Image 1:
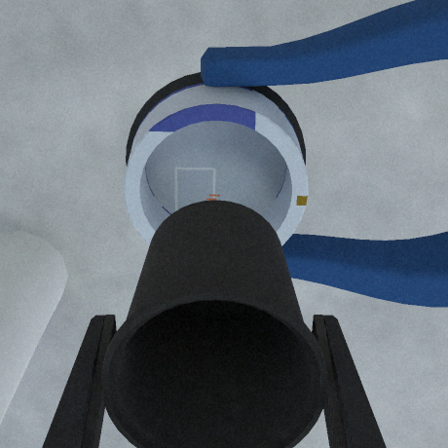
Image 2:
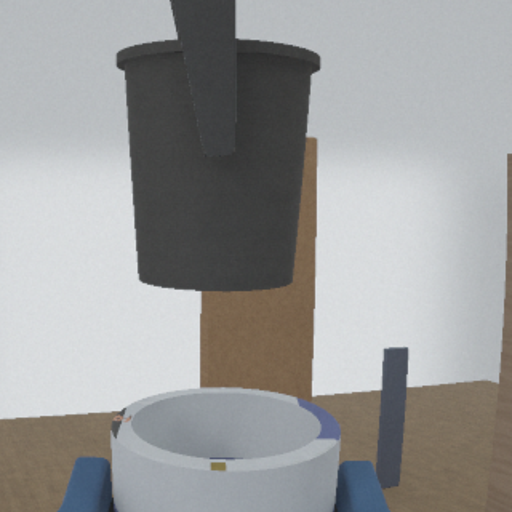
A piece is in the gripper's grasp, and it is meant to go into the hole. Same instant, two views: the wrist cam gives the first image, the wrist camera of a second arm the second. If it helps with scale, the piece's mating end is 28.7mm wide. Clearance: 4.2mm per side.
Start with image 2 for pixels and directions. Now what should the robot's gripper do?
It's lined up and straight, so slide it straight in.
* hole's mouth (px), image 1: (215, 192)
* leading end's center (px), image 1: (215, 260)
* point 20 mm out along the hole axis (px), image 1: (216, 231)
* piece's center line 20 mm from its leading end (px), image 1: (214, 314)
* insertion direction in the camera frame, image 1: [0.00, -0.46, 0.89]
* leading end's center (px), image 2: (215, 278)
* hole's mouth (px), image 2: (226, 421)
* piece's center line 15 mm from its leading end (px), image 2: (216, 198)
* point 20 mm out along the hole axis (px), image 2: (228, 322)
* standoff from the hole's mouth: 28.2 mm
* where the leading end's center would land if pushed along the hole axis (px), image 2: (213, 421)
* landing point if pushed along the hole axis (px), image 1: (215, 202)
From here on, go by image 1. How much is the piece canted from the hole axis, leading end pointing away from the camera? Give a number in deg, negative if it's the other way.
0
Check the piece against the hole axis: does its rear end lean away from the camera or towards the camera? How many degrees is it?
0°
